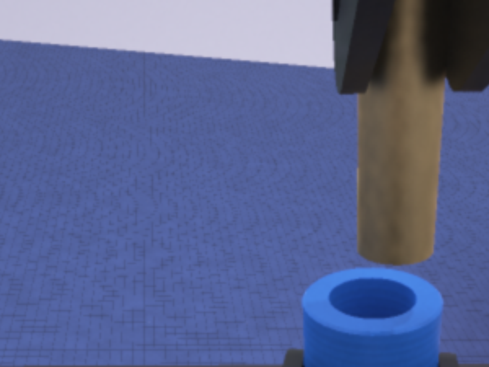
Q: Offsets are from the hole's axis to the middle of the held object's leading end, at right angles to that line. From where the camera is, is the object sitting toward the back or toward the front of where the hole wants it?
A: front

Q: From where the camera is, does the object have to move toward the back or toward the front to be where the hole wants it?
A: back

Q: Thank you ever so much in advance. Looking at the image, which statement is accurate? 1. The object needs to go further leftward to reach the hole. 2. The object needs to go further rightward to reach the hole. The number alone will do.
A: 1

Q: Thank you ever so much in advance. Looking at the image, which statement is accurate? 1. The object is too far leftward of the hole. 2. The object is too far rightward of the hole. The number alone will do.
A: 2

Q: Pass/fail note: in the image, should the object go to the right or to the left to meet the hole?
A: To the left
